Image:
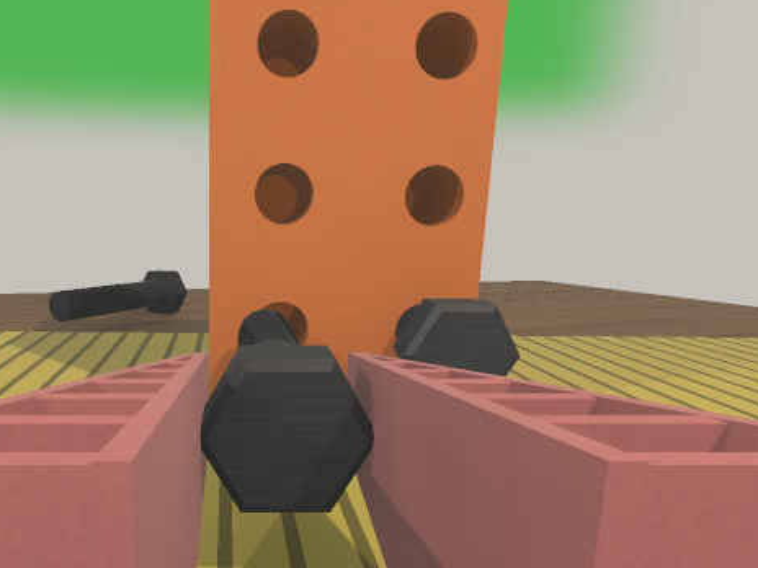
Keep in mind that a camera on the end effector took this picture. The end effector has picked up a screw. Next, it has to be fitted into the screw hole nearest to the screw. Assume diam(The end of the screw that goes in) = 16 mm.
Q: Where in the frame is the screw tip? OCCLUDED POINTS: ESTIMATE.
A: (265, 336)

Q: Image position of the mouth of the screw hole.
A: (280, 329)

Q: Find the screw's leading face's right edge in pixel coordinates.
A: (290, 336)

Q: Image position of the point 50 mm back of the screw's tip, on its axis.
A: (273, 374)

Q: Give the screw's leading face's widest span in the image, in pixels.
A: 51 px

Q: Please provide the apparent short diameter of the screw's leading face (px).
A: 49 px

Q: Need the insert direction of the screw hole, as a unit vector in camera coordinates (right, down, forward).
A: [0.00, -0.26, 0.97]

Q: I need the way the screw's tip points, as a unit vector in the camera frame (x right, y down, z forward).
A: [0.00, -0.26, 0.97]

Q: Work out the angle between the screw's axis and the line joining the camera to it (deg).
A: 9.8°

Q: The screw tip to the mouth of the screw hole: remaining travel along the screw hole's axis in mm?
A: Unclear when looking along the axis: roughly 0 to 15 mm. A side view would help.

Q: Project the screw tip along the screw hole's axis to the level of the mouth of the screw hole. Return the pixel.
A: (264, 332)

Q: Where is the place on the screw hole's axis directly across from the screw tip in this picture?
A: (281, 333)

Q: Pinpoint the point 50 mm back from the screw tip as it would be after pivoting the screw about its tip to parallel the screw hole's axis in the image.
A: (273, 374)

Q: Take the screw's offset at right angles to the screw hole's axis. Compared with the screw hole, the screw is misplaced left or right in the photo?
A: Left

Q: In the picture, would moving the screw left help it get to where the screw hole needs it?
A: No
